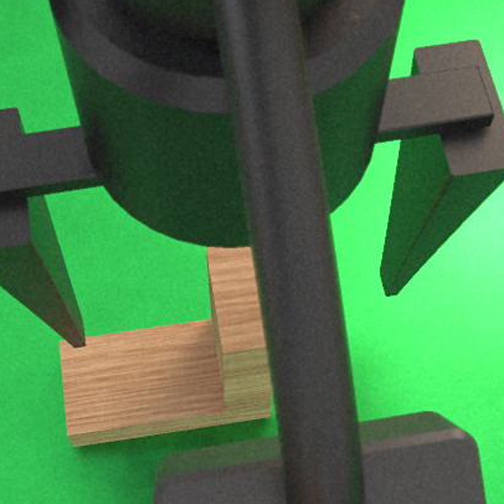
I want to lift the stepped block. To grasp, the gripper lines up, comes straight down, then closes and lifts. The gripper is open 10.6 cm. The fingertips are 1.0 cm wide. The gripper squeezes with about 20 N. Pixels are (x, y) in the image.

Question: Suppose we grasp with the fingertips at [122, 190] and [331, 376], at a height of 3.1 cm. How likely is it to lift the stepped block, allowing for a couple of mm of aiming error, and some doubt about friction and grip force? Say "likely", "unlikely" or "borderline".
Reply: unlikely
